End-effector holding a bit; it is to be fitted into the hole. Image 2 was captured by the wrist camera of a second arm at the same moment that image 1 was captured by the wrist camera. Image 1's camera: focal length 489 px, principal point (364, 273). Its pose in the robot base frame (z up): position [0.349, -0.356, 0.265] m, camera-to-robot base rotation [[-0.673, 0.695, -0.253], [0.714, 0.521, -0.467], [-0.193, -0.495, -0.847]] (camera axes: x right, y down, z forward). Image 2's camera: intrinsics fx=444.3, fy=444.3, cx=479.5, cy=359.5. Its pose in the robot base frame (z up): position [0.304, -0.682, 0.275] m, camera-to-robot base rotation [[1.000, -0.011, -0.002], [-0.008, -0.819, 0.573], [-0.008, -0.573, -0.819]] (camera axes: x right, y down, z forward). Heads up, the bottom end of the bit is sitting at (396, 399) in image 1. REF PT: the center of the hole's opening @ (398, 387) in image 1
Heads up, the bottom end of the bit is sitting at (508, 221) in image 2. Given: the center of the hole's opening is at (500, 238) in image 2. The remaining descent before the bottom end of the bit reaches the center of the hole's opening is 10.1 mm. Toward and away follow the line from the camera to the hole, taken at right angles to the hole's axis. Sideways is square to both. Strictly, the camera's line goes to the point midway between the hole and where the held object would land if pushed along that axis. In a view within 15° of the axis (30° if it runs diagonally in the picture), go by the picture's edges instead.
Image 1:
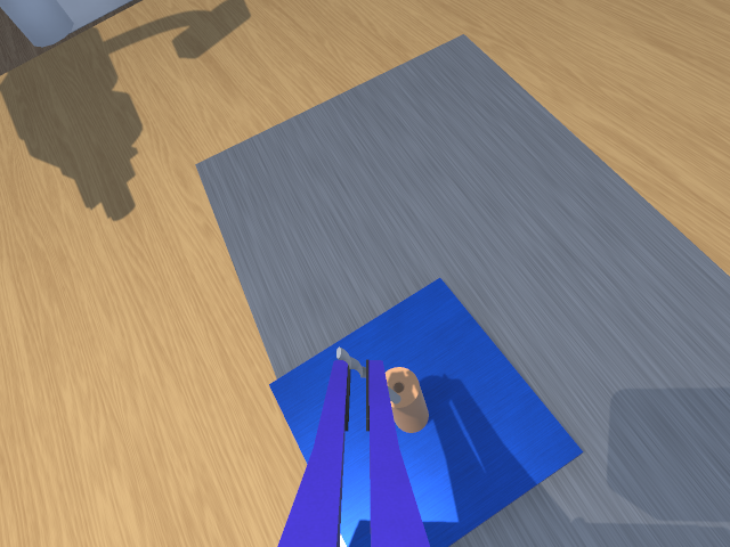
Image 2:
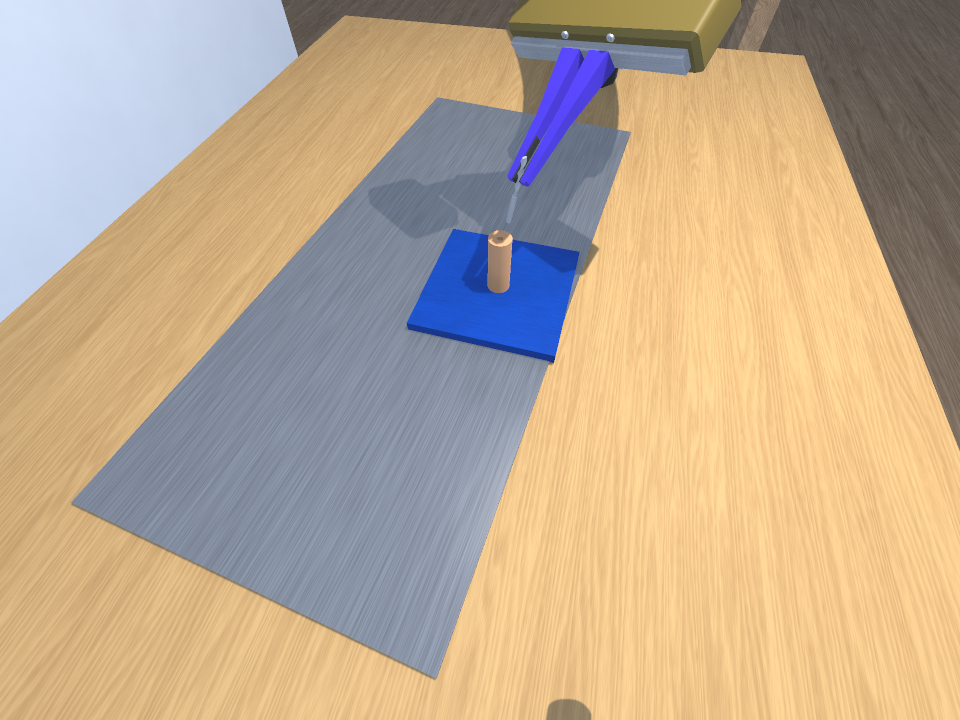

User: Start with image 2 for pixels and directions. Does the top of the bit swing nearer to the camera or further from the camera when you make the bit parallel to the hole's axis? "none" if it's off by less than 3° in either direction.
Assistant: Further

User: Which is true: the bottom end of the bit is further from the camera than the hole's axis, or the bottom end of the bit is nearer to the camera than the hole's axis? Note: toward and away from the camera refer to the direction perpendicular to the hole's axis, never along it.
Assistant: Further

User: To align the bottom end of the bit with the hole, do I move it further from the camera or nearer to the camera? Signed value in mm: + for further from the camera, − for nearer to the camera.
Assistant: -6

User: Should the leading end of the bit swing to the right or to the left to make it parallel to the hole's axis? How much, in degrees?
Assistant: 8.1° right
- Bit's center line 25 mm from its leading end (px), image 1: (374, 381)
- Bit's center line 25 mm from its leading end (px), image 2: (514, 195)
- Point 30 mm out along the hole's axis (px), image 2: (501, 203)
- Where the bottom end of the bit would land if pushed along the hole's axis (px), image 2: (507, 232)
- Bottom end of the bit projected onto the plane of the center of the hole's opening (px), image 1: (400, 406)
